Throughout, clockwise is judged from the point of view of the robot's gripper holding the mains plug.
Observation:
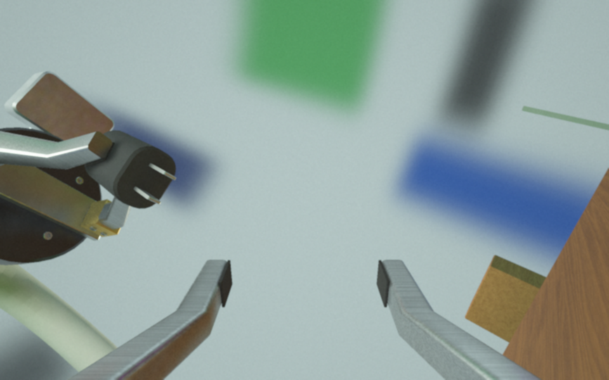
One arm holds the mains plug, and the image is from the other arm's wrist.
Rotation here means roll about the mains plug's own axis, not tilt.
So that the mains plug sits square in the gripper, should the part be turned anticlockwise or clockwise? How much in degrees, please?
Anticlockwise, 8 degrees
